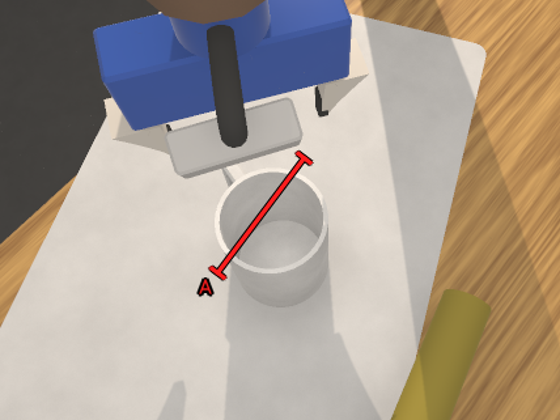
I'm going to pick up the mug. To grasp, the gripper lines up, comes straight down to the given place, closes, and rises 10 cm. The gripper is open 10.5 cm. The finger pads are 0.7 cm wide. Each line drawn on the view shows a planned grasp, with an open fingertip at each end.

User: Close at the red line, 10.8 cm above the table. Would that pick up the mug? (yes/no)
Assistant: no
